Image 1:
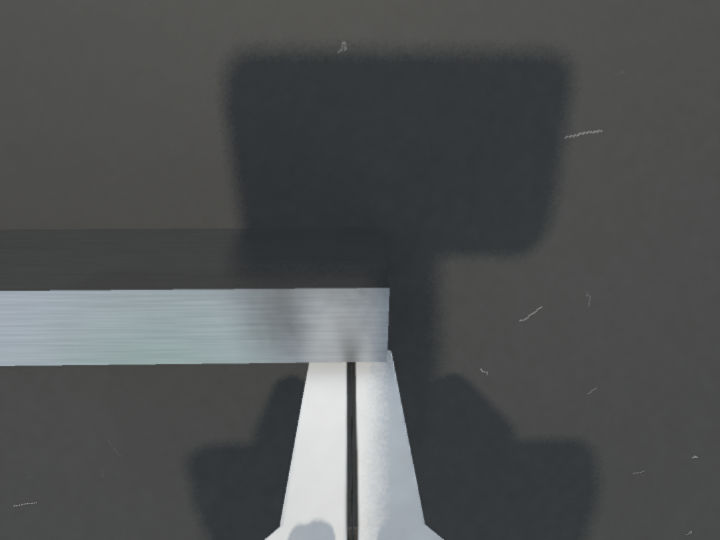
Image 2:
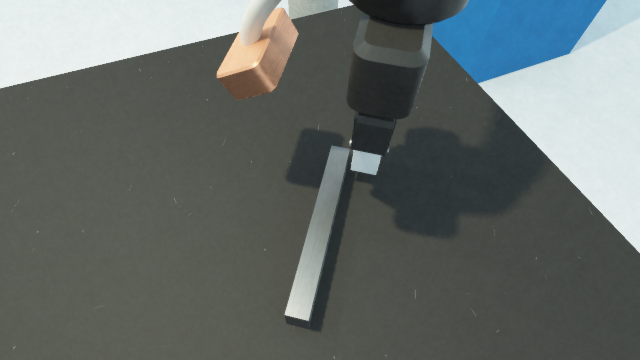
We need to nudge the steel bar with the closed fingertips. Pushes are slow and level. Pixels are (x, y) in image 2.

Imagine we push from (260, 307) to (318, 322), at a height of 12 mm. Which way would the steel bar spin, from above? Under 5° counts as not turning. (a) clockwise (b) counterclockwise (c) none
b
